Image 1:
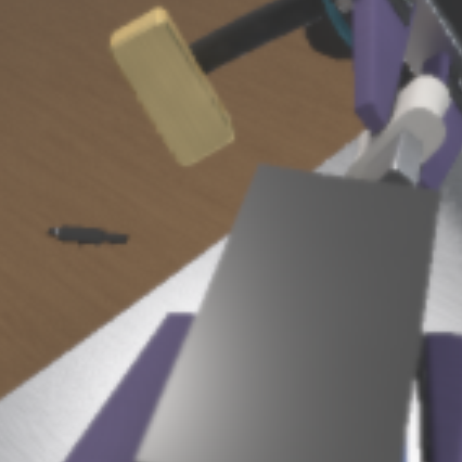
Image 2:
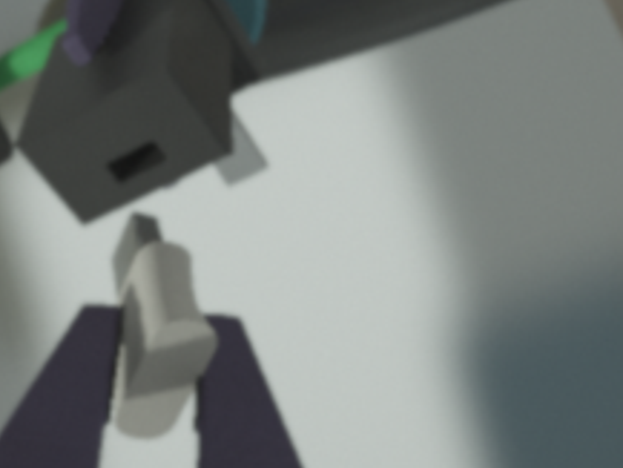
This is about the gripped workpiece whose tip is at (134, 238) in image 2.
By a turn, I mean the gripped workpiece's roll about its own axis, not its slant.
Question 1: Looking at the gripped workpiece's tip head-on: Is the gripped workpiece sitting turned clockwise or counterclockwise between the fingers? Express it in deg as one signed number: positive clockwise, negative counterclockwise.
-17

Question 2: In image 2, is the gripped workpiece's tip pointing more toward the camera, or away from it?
away

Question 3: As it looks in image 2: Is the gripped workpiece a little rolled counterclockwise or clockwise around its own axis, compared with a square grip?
clockwise

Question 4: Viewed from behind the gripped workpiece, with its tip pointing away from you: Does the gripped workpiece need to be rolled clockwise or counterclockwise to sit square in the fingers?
counterclockwise
